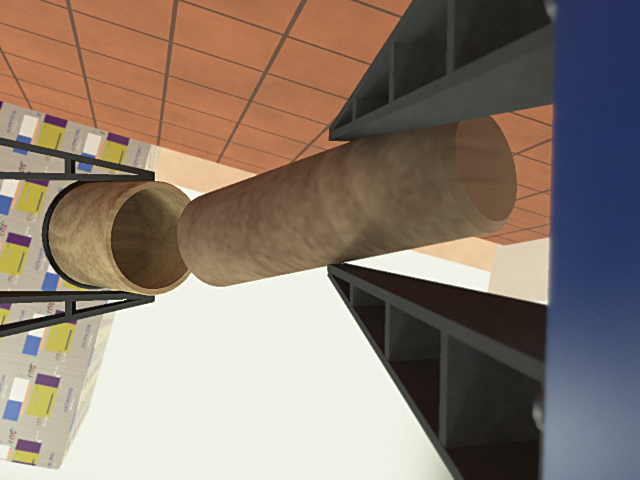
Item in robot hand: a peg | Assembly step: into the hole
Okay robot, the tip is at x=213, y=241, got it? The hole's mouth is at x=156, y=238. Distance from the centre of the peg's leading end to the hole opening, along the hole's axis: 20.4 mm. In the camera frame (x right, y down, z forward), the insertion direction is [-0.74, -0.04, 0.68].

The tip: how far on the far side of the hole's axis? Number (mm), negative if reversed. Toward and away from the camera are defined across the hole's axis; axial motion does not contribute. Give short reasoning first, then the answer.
Tip at x=213, y=241, hole at x=156, y=238
Gap along the axis ≈ 20.4 mm
Pushed straight in, it lands at x=172, y=238
Its miss has a component of 15.3 px farther from the camera
Scale that way ≈ 2.75 px/mm
Offset = 15.3 / 2.75 = 5.6 mm
Final answer: +5.6

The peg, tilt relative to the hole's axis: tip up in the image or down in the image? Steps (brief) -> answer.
Tip at x=213, y=241
50 mm back along its center line: x=339, y=206
If it were straight, that would be at x=342, y=250
The difference has a component of 44.6 px up in the image
At about 4.13 px/mm, that's 44.6 / 4.13 = 10.8 mm
Its back end leans asin(10.8 / 50) = 12° that way, so its tip points down in the image
Final answer: down

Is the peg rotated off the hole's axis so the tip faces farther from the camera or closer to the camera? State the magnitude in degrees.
farther, 1°
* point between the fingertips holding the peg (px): x=338, y=202
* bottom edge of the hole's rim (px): x=152, y=289
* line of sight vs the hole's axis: 34°
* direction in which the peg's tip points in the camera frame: [-0.72, 0.18, 0.67]
